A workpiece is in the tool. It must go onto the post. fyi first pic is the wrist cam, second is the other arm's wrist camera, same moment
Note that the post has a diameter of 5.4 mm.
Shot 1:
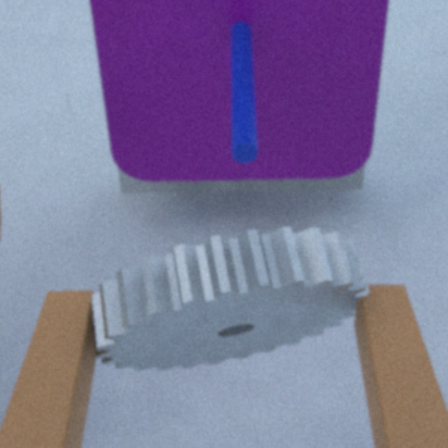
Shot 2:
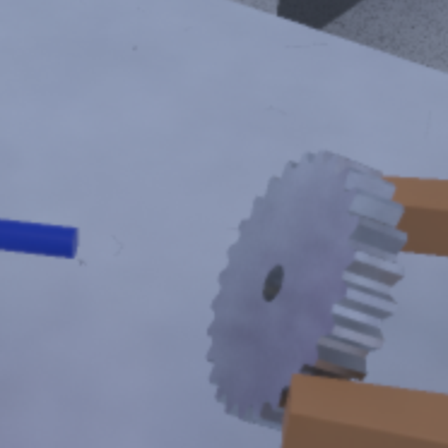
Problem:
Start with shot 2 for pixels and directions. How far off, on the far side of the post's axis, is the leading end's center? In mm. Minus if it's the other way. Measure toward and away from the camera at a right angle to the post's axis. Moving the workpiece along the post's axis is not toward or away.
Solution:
-2.6

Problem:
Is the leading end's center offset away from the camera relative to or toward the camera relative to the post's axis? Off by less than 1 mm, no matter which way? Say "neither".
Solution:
Toward

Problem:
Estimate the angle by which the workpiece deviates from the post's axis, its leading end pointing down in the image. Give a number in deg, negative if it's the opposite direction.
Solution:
-11

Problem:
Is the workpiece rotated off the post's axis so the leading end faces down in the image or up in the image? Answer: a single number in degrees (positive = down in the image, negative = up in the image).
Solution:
-11

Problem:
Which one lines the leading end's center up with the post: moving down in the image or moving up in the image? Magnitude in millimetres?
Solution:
Up, 2.7 mm

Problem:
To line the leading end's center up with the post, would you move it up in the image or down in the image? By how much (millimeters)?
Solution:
Up, 2.7 mm

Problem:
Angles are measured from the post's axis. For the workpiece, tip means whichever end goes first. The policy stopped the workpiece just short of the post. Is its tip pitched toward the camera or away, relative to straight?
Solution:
Its tip is pitched toward the camera.

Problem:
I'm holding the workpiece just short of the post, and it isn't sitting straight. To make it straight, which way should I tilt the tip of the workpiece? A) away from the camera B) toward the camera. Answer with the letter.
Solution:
A
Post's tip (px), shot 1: [244, 153]
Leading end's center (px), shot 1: [226, 281]
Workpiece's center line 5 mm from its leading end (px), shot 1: [232, 310]
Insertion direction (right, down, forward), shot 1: [-0.02, -0.57, 0.82]
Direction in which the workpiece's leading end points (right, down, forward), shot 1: [-0.20, -0.84, 0.51]
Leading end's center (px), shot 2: [273, 283]
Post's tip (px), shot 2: [75, 243]
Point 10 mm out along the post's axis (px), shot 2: [133, 250]
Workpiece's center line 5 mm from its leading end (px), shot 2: [299, 292]
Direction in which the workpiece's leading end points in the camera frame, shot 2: [-0.92, -0.28, -0.29]
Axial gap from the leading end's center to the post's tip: 33.6 mm
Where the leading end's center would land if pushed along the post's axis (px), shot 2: [70, 259]
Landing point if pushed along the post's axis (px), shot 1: [226, 155]

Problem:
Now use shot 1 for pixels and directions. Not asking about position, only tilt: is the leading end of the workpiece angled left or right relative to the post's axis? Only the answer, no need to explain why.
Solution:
Left

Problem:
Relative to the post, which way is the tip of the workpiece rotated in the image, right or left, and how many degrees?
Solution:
Left, 11 degrees

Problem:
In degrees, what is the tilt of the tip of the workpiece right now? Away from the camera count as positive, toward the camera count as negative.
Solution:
-24°
